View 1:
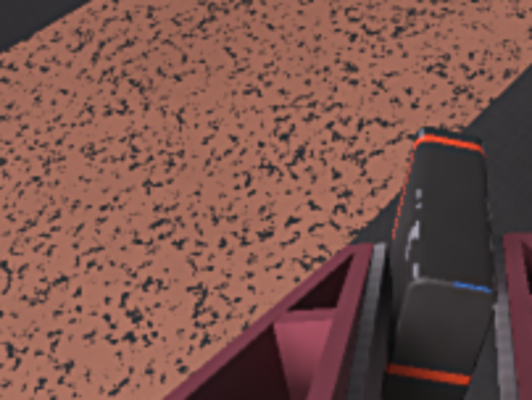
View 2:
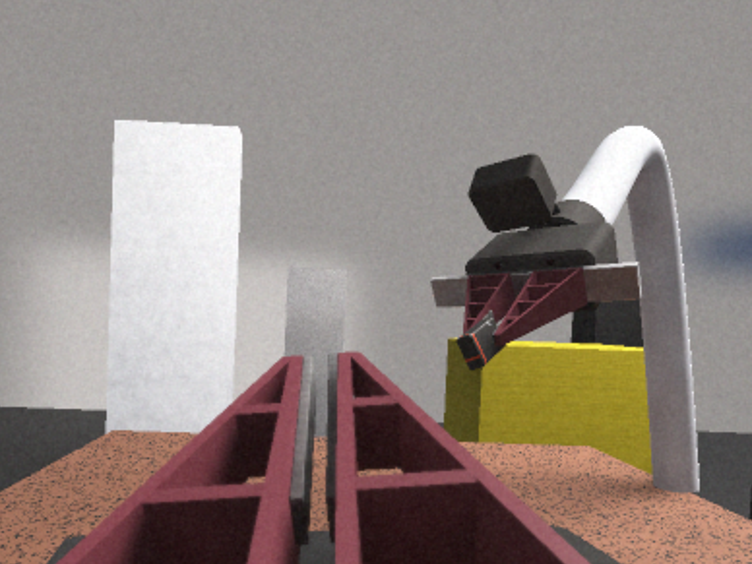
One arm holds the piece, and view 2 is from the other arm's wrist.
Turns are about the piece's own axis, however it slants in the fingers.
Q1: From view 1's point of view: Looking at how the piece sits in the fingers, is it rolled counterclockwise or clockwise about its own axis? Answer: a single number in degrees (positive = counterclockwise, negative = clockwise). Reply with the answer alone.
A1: -18

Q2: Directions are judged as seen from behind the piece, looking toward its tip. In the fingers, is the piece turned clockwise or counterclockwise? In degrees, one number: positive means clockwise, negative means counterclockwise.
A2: +18
